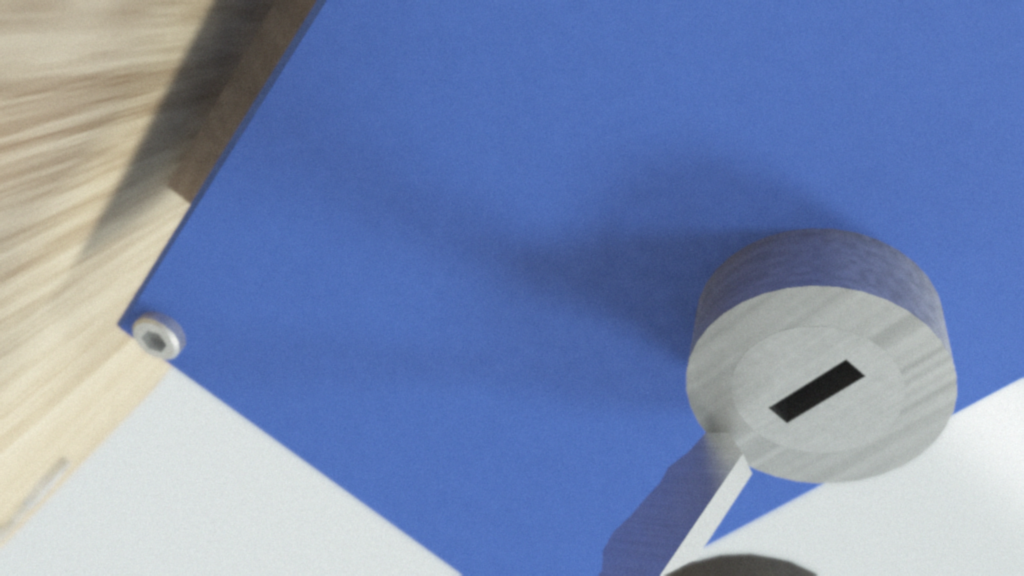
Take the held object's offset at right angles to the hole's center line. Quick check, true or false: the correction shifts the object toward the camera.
True

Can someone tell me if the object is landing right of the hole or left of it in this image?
It's landing left of it.

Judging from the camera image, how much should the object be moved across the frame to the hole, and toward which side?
8.1 mm toward the right

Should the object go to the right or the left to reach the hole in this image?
The right

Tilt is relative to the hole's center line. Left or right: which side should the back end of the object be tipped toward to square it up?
Right

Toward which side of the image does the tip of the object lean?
Right

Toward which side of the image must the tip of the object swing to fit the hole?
Left

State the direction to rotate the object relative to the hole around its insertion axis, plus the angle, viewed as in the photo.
counterclockwise, 21°

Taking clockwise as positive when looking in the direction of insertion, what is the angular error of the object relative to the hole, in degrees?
21°

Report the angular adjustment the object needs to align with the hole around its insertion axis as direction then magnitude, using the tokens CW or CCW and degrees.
CCW 21
